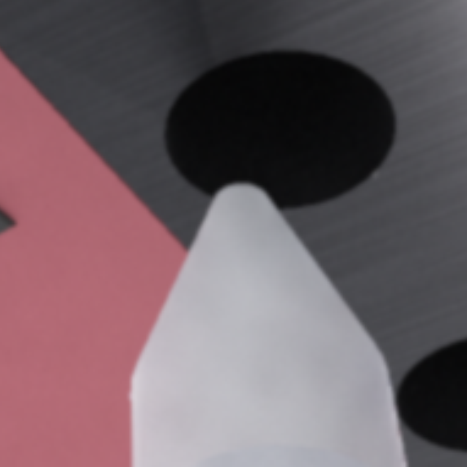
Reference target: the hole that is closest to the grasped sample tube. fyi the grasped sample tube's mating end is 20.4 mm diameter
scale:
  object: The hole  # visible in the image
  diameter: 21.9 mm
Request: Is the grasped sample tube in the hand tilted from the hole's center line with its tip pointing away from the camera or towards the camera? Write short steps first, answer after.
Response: If it were straight, the grasped sample tube would be seen about 53° from end-on
It's seen about 47° from end-on
Its back end leans 53 - 47 = 6° towards the camera, so its tip points away from the camera
Final answer: Away
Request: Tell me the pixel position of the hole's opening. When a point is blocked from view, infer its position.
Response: (280, 133)
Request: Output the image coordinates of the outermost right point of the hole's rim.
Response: (396, 123)
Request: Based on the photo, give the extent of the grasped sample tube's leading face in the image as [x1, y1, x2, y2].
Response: [213, 184, 268, 225]
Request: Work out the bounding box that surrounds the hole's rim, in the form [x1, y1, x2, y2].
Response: [164, 50, 396, 209]
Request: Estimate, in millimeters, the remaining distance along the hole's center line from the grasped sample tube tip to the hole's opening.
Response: 5.8 mm
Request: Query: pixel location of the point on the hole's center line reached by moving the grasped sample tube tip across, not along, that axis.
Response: (286, 186)
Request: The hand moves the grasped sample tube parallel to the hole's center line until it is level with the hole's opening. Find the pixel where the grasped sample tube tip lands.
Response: (236, 151)
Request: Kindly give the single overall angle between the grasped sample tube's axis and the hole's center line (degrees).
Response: 6°
